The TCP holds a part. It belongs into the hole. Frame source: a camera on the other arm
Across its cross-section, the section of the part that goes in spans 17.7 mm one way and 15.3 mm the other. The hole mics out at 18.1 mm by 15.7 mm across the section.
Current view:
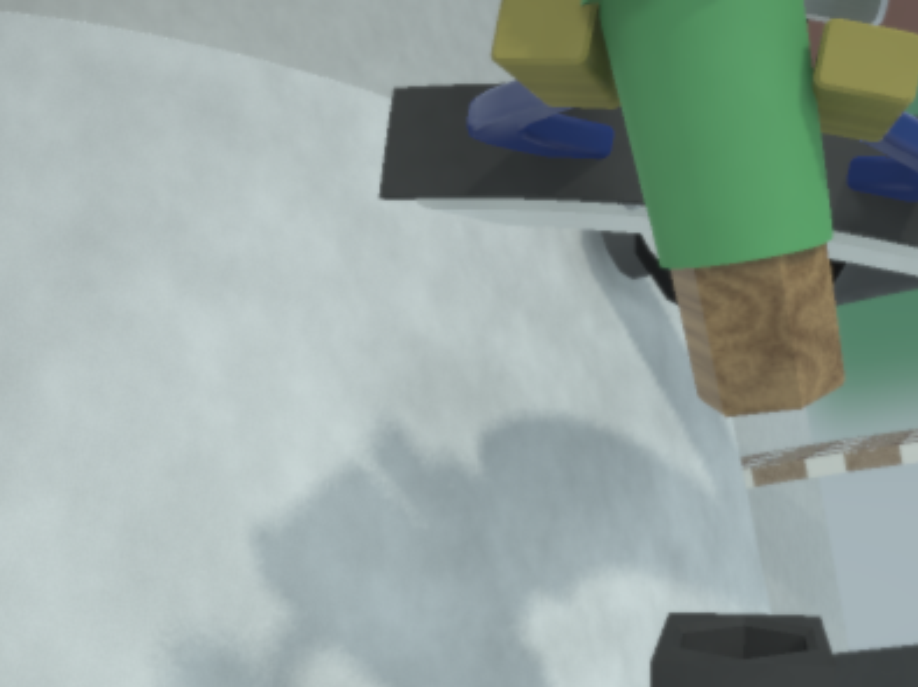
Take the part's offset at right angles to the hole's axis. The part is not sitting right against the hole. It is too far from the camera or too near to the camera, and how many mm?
Too far from the camera, by 2 mm.

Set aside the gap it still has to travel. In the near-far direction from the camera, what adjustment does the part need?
Move it nearer the camera.

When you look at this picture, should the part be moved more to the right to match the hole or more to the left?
left

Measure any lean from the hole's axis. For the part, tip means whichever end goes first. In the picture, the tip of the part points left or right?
right

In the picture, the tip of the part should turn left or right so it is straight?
left

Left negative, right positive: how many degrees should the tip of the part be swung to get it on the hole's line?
-11°

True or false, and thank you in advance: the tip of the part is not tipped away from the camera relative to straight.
False
